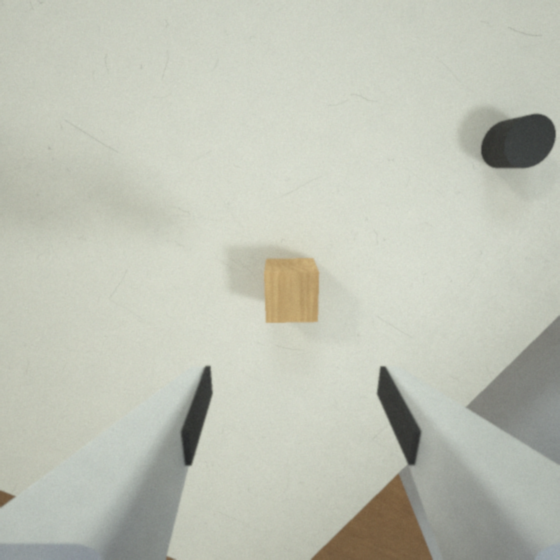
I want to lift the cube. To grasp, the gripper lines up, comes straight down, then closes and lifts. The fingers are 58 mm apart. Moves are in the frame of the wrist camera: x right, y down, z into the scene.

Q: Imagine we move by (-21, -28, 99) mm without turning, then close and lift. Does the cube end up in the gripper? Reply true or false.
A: false

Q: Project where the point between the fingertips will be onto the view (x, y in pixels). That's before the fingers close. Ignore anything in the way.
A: (256, 289)
